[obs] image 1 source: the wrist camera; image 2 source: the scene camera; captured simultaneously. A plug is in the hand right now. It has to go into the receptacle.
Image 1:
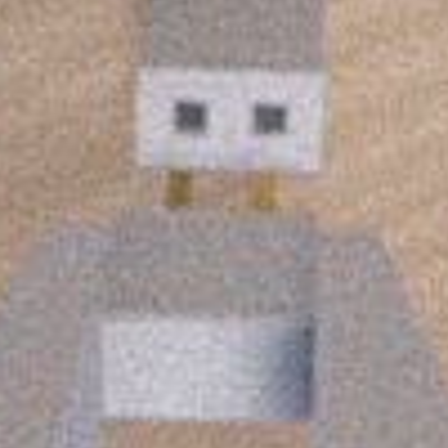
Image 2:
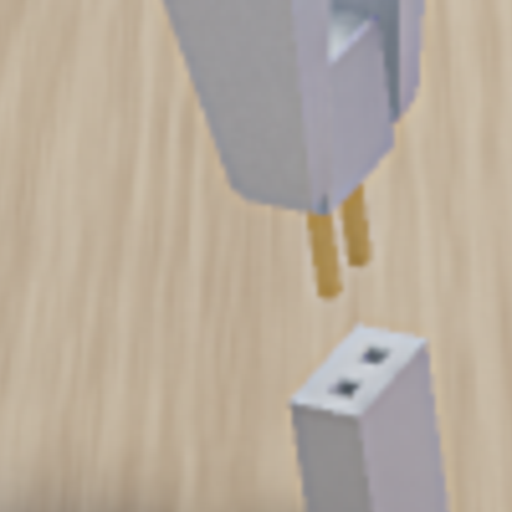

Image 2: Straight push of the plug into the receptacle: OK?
Yes. It's lined up and straight, so slide it straight in.
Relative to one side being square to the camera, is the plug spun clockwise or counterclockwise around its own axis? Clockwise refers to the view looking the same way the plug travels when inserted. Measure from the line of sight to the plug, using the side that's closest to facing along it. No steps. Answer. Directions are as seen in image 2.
clockwise
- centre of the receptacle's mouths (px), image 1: (229, 119)
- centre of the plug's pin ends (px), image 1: (223, 181)
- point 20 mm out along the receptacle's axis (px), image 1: (216, 262)
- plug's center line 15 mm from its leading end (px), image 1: (212, 298)
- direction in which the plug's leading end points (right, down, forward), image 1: [-0.03, -0.38, 0.92]
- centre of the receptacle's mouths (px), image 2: (358, 370)
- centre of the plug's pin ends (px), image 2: (345, 277)
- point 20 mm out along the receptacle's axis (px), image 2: (330, 169)
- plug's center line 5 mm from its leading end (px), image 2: (338, 227)
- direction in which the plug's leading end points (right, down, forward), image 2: [0.08, 0.90, 0.44]
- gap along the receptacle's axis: 9 mm
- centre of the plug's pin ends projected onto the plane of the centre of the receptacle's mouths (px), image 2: (358, 370)
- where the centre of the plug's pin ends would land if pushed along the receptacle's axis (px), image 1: (229, 119)
